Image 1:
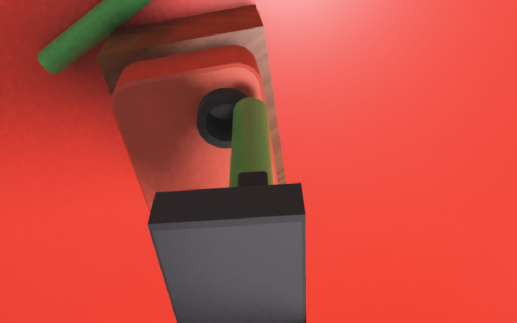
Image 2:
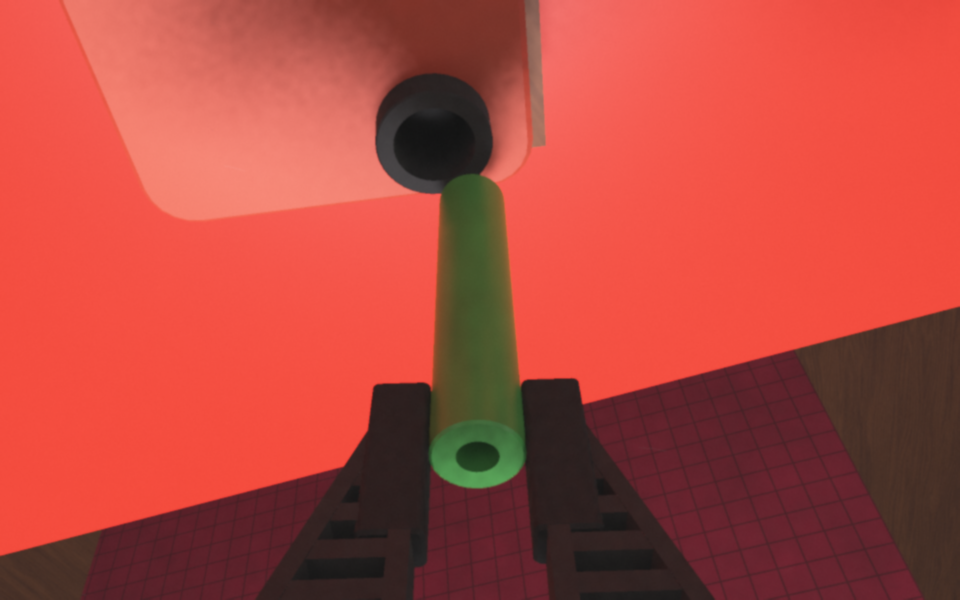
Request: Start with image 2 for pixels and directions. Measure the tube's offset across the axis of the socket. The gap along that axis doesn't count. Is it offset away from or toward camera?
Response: Away

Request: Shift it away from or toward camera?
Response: Toward

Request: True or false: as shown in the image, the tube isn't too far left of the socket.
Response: True

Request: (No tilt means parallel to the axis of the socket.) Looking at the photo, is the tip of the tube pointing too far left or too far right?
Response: It's pointing too far right.

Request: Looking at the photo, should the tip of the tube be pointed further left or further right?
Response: It should be pointed further left.

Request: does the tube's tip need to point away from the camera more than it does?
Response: no
